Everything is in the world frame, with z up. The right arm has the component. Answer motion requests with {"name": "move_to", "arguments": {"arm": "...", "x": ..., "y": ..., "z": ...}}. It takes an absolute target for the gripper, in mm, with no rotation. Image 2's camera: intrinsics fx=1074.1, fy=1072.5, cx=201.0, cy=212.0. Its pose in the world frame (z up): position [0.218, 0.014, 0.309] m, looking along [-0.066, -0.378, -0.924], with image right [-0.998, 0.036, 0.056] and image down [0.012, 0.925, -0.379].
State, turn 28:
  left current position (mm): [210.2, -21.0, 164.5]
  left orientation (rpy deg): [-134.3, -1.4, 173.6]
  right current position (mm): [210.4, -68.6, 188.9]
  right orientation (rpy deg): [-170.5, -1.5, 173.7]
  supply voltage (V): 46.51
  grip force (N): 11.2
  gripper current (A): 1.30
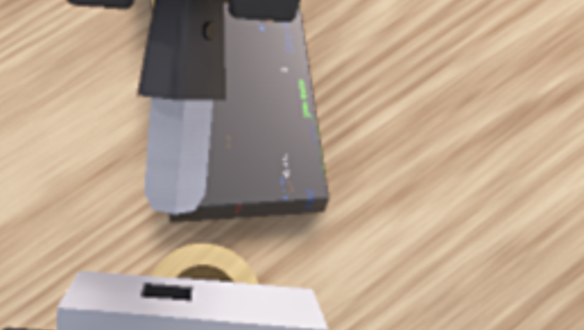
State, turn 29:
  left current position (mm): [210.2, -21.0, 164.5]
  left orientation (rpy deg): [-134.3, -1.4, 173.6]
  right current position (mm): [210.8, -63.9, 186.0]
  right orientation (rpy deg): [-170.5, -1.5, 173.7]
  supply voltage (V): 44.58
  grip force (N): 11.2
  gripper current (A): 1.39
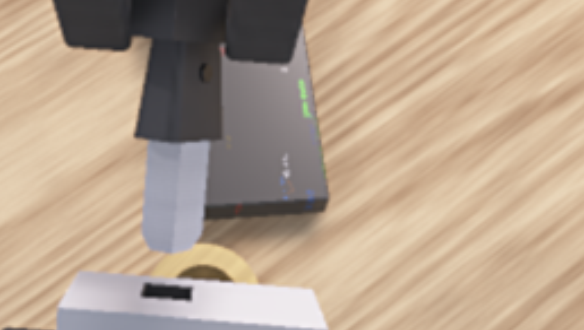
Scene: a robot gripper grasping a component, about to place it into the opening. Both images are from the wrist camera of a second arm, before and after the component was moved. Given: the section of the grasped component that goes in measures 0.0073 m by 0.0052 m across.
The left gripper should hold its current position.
{"name": "move_to", "arguments": {"arm": "left", "x": 210.2, "y": -21.0, "z": 164.5}}

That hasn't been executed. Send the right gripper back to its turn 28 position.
{"name": "move_to", "arguments": {"arm": "right", "x": 210.4, "y": -68.6, "z": 188.9}}
